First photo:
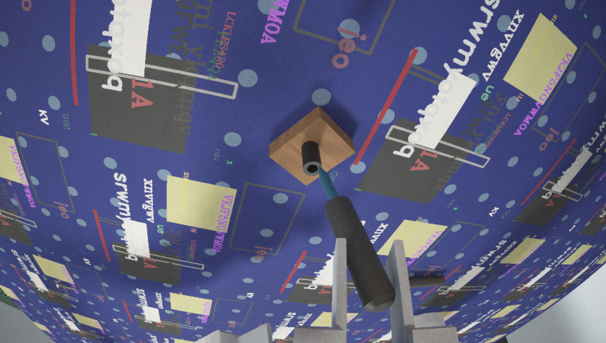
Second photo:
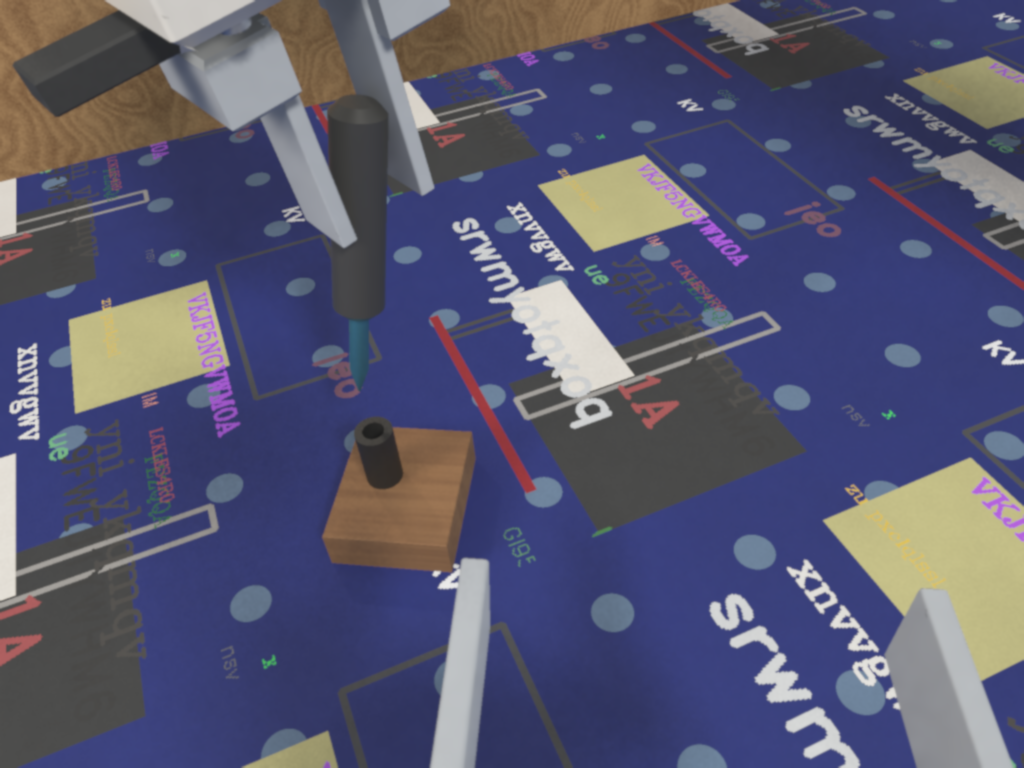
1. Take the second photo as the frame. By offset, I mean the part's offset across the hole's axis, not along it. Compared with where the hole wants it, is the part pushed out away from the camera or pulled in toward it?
Pushed out
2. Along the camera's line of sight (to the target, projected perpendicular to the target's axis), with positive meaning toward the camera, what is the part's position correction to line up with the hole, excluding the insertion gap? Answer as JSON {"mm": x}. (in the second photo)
{"mm": 7.5}
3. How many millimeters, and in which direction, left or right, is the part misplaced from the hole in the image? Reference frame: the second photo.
0.7 mm, left
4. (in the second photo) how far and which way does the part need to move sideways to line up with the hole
0.7 mm right
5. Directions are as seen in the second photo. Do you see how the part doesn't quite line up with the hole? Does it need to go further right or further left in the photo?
It needs to go further right.
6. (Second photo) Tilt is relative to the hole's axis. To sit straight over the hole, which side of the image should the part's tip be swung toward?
Right
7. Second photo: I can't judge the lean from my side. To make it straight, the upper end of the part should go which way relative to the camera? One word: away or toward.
toward
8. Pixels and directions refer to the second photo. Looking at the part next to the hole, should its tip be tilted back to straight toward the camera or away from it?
Its tip should be tilted back away from the camera.
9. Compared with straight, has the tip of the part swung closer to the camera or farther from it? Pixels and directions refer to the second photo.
closer
